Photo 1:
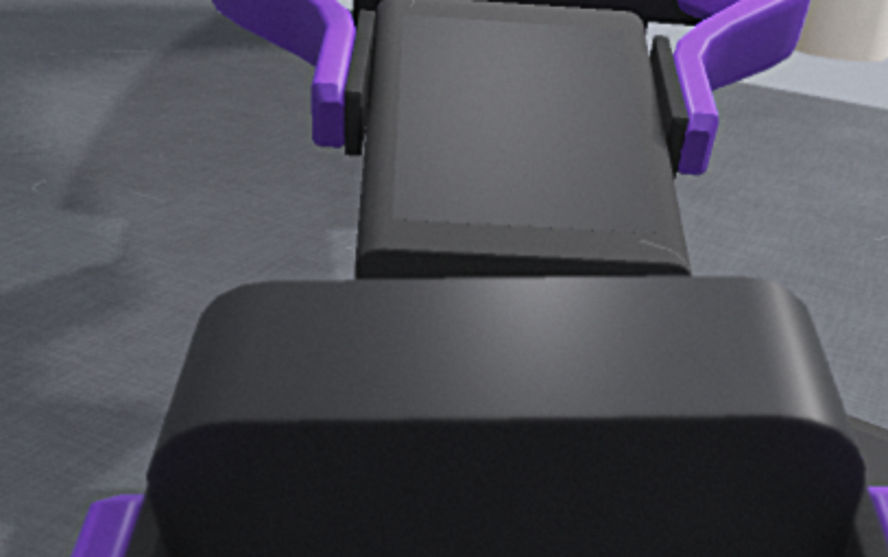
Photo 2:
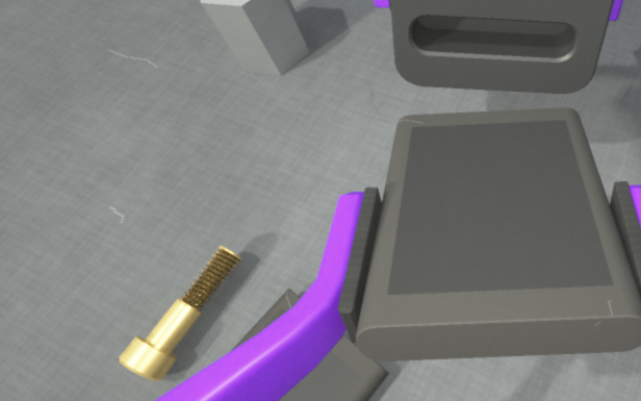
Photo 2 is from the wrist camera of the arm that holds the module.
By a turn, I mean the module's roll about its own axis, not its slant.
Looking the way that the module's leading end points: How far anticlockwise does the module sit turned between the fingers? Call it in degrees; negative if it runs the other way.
0.1
